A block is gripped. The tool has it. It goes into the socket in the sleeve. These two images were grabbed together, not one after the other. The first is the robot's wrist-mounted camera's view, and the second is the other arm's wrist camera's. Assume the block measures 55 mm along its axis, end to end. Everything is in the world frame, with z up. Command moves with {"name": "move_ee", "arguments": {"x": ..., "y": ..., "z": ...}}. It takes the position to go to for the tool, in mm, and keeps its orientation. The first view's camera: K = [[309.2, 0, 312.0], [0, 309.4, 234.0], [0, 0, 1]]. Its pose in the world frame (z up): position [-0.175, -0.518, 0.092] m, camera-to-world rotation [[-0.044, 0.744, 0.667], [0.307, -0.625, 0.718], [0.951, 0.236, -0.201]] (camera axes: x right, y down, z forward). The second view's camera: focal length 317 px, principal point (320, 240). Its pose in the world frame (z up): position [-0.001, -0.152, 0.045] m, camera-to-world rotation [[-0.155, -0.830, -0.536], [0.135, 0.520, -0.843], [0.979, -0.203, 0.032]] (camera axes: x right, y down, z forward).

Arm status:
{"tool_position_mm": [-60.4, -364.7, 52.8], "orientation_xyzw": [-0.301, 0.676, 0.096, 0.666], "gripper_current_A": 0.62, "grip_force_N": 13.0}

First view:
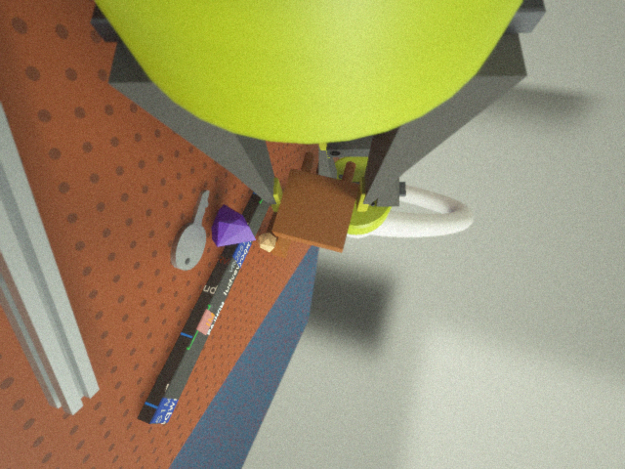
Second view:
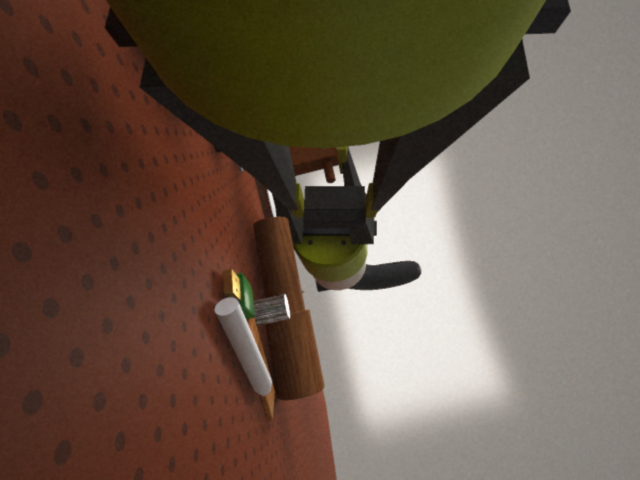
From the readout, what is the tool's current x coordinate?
-60.4 mm
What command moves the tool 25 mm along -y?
{"name": "move_ee", "arguments": {"x": -60.4, "y": -389.7, "z": 52.8}}
